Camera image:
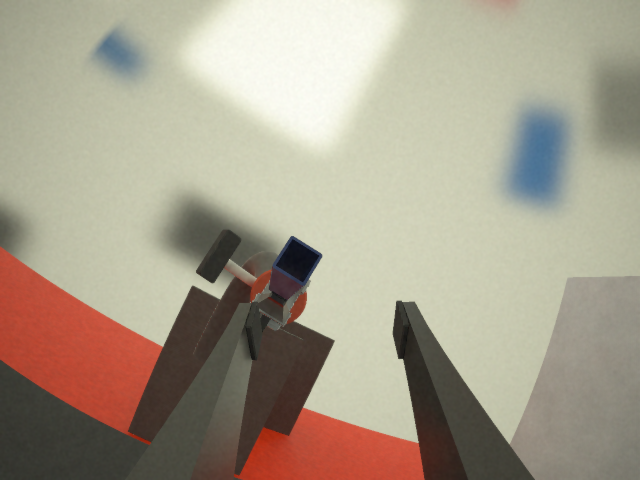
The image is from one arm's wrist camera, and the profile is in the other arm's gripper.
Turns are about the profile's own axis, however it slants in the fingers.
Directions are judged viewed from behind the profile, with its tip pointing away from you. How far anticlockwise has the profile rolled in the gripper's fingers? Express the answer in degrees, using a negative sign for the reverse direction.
0
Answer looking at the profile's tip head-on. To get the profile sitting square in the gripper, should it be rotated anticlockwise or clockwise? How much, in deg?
0 degrees
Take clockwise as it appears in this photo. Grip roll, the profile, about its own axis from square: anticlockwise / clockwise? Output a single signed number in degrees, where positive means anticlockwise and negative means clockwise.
0
